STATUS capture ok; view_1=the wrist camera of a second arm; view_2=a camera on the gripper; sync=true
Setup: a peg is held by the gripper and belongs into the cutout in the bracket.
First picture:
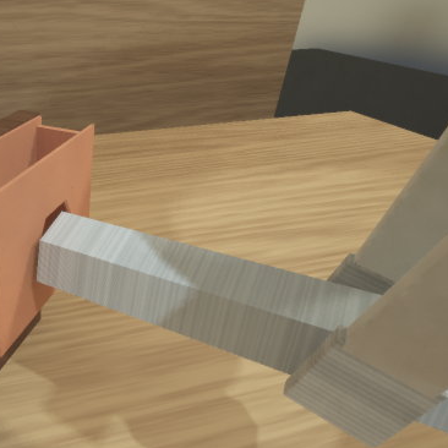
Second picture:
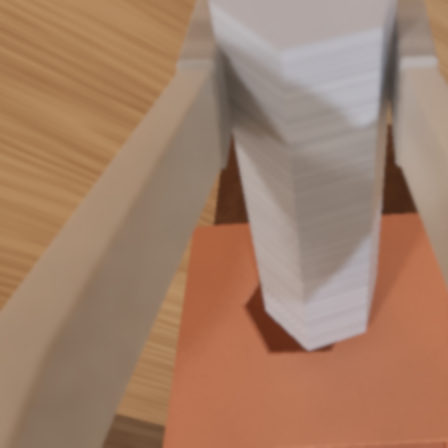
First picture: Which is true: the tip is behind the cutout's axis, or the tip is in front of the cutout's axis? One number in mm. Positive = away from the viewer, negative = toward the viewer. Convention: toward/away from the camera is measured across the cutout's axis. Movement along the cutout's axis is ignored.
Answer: -5.8

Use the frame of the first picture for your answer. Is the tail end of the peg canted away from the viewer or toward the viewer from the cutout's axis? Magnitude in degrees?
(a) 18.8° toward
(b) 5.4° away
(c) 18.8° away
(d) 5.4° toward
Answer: d

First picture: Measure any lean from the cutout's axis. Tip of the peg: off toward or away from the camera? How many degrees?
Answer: Away, 5.4°

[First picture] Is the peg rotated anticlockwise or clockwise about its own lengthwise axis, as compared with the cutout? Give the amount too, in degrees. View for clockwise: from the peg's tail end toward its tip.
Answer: anticlockwise, 16.9°

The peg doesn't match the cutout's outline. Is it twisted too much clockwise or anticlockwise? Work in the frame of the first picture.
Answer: anticlockwise

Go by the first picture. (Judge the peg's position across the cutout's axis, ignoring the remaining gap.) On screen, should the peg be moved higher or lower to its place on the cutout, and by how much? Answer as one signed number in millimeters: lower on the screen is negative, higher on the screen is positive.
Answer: +3.7 mm

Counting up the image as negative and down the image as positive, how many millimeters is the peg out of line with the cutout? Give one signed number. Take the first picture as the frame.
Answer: +3.7 mm
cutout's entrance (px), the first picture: x=55, y=240
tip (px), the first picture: x=57, y=250
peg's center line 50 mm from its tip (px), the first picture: x=178, y=289
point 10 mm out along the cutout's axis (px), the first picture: x=77, y=247
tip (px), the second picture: x=322, y=293
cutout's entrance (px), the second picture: x=300, y=300
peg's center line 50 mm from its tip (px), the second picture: x=317, y=207
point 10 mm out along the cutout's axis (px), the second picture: x=296, y=284
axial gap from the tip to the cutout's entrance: 4.4 mm
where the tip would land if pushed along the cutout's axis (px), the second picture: x=323, y=300
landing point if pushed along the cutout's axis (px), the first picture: x=48, y=247

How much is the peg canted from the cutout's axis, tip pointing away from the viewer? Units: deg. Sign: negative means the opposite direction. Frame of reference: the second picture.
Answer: +3.7

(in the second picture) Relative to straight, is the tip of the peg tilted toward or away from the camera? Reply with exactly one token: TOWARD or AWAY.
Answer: AWAY
